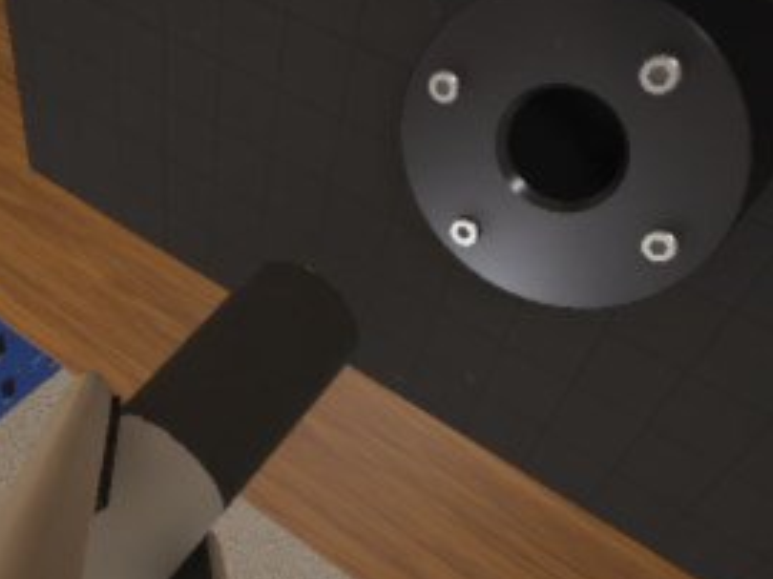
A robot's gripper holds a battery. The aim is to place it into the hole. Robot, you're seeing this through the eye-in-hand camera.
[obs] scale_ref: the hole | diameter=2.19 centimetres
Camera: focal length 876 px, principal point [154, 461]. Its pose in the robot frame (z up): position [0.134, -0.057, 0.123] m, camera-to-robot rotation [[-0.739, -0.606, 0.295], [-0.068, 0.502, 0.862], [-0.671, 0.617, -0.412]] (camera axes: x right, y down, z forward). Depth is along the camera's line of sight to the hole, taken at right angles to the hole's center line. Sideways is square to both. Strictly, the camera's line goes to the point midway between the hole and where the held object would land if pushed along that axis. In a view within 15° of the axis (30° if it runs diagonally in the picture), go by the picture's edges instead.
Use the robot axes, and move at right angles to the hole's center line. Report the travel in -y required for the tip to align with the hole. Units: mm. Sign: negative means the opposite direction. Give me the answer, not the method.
1.5
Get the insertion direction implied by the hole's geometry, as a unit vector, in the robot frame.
[0.00, 0.00, -1.00]
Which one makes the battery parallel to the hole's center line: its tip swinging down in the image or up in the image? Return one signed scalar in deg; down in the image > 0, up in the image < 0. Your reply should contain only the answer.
5
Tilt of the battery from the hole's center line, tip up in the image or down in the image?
Up
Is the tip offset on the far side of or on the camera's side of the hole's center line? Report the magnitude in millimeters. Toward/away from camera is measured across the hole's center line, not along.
4.5 mm to the far side
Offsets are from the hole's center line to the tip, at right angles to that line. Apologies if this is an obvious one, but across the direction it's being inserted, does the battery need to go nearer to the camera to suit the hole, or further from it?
nearer
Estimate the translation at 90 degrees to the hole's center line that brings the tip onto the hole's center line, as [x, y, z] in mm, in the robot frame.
[-10.7, -1.5, 0.0]
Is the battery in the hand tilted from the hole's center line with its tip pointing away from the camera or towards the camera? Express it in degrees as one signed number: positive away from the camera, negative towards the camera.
-2
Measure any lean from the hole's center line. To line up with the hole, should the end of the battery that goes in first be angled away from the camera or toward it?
away
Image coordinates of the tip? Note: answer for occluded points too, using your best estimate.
[302, 314]
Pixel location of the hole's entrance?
[558, 151]
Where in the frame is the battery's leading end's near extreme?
[331, 283]
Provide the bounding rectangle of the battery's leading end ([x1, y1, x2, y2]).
[248, 258, 360, 364]
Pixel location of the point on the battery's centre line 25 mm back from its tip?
[208, 419]
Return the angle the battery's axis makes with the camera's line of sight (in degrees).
54
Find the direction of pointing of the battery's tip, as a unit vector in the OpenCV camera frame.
[0.62, -0.69, 0.38]
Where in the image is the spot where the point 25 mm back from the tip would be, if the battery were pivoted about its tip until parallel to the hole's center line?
[199, 407]
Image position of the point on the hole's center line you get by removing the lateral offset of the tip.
[359, 346]
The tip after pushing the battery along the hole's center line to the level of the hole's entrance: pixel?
[505, 128]
